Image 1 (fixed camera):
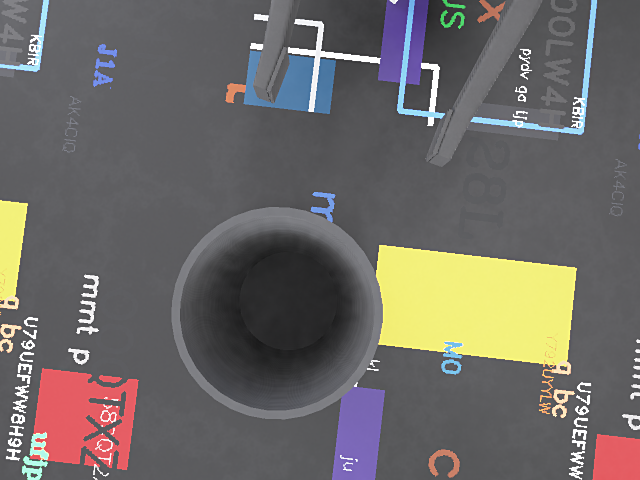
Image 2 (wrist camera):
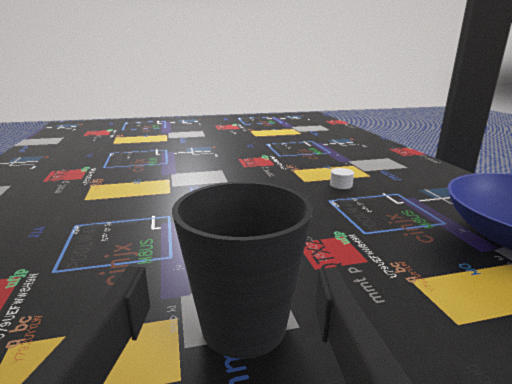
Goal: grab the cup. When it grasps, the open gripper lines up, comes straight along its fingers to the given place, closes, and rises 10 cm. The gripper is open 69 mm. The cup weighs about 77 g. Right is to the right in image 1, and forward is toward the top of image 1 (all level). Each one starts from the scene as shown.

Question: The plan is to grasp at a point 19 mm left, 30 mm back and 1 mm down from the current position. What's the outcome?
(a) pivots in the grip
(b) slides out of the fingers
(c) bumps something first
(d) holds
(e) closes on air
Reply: e

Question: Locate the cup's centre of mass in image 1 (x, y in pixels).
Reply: (284, 305)

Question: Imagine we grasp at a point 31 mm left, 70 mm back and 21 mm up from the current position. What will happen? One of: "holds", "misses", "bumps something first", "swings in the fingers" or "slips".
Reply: misses

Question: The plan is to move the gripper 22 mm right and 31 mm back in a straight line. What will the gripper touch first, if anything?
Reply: Nothing
